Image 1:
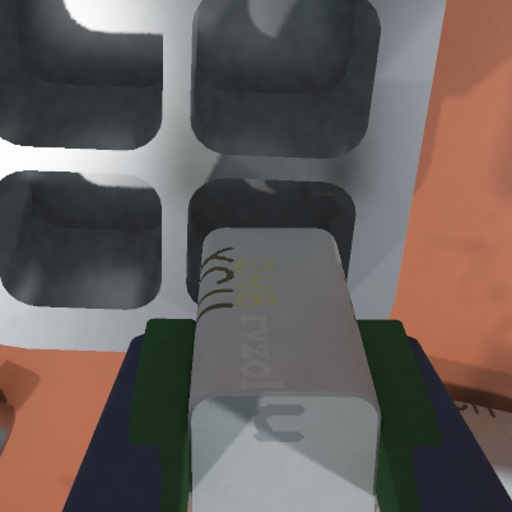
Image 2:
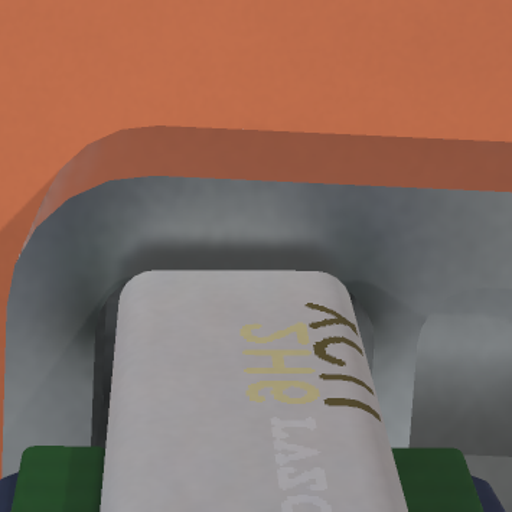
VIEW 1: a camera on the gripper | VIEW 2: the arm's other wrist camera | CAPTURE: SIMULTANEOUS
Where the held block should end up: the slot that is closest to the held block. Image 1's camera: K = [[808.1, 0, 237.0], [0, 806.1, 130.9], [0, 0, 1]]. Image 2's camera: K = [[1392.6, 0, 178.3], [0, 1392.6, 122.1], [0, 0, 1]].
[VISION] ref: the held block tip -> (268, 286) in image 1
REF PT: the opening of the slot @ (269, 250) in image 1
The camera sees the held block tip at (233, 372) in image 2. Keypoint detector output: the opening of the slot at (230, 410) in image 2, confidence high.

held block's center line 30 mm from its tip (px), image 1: (280, 440)
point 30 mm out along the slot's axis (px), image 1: (280, 427)
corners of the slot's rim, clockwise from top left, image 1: (188, 176), (360, 183), (341, 317), (185, 311)
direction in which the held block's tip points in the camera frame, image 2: [0.00, -0.32, 0.95]
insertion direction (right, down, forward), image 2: [0.00, -0.17, 0.99]
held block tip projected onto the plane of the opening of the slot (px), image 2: (231, 361)
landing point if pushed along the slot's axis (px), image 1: (268, 274)

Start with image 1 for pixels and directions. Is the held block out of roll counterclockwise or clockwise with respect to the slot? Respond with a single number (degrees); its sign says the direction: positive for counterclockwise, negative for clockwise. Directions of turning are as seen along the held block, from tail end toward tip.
2

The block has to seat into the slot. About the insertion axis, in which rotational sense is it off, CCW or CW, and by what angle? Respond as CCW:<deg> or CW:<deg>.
CCW:2

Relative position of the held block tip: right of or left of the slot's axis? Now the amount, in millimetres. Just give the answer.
left, 0.3 mm

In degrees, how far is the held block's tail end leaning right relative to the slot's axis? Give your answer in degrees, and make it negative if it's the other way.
1

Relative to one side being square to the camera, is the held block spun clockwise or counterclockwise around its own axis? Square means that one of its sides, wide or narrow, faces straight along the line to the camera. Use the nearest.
clockwise

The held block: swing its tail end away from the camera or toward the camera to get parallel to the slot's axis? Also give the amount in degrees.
away, 9 degrees

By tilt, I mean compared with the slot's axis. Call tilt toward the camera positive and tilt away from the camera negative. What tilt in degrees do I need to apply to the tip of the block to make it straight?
+9°

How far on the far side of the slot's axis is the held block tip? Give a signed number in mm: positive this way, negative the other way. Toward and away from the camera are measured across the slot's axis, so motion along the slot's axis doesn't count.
4.0

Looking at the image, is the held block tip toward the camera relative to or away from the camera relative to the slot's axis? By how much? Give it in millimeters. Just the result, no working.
away, 4.0 mm

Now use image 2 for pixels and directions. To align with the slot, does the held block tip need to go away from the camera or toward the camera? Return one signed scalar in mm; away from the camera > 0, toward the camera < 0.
4.0

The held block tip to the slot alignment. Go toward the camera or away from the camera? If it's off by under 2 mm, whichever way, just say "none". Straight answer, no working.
away
